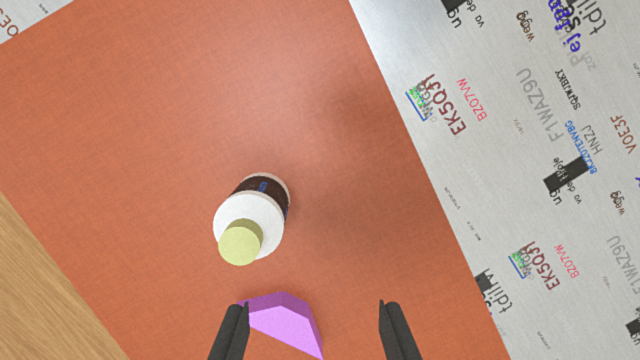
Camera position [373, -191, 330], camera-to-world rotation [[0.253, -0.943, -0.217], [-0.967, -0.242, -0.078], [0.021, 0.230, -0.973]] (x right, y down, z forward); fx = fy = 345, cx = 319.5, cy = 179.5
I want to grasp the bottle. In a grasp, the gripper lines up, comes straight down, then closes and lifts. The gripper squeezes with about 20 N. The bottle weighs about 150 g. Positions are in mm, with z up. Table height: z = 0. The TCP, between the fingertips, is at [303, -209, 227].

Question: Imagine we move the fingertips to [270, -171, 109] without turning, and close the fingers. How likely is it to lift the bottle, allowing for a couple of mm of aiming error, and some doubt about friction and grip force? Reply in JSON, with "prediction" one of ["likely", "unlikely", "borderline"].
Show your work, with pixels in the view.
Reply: Open fingertips: [214, 240] and [279, 239]
Their height above the table: 109 mm
Way in: clear.
The fingers overlap it by 4 mm from their tips.
Width at the pads: 27 mm
Once gripped, the pads press on it head-on.
Weight: about 150 g
Center of mass: [254, 214], 3 mm horizontally from the middle of where it's gripped
The pads can hold that.
Answer: {"prediction": "likely"}

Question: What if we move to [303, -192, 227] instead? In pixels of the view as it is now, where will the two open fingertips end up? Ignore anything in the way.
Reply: [199, 306] and [331, 304]

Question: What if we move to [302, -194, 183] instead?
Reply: [234, 254] and [329, 253]

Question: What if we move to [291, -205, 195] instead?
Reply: [246, 294] and [347, 293]

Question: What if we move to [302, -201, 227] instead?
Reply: [225, 315] and [354, 313]
